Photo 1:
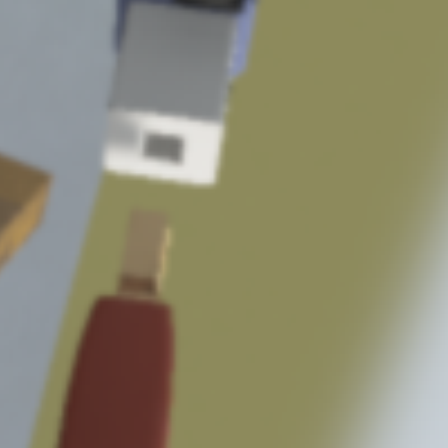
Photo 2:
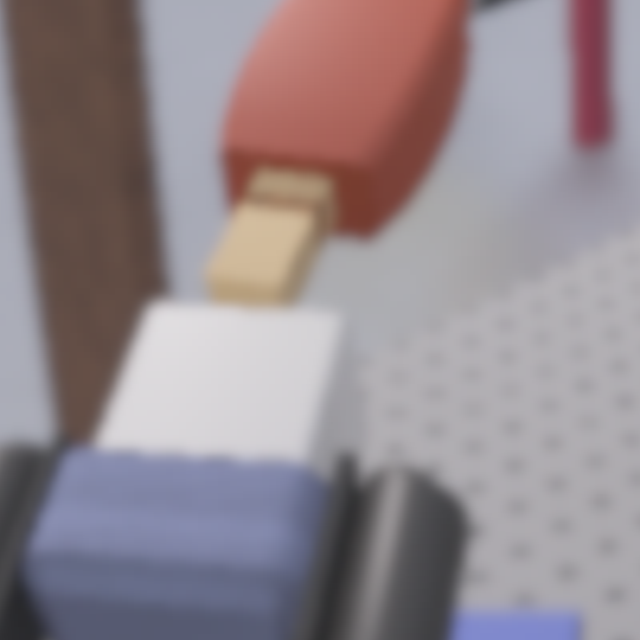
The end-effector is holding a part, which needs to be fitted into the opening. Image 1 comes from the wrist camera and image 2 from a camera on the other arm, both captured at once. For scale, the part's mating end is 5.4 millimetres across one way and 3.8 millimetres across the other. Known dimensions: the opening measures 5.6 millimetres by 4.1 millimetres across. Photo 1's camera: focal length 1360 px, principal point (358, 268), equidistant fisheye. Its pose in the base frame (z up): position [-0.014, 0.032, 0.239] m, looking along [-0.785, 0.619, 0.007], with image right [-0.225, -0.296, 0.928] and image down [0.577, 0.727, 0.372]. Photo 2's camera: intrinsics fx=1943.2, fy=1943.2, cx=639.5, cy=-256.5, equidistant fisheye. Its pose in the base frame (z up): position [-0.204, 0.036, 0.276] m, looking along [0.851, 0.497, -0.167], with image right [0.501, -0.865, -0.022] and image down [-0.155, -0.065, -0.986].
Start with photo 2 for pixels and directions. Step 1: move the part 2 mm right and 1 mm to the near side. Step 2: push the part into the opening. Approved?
No. Tilt the part's rear end 6.0° left and 2.7° to the far side, pivoting on its tip. Then make that move, and guide it straight in.
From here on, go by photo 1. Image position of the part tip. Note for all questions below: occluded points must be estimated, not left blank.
(149, 224)
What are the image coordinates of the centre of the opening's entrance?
(162, 148)
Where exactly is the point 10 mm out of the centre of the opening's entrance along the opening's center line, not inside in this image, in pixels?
(147, 237)
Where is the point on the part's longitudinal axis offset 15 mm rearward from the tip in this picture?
(128, 357)
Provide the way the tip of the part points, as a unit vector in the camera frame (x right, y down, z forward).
[0.06, -0.86, 0.51]
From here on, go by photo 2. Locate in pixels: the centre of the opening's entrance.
(260, 375)
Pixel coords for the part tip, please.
(244, 301)
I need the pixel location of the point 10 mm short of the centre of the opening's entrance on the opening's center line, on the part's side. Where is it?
(291, 276)
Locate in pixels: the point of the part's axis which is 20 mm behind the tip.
(332, 128)
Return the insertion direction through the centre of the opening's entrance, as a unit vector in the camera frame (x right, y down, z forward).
[-0.06, 0.42, -0.91]
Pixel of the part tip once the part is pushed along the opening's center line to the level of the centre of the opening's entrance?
(220, 374)
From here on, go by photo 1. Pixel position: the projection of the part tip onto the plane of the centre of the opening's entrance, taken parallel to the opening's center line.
(160, 160)
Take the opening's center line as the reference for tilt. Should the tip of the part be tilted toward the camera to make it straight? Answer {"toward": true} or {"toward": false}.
{"toward": true}
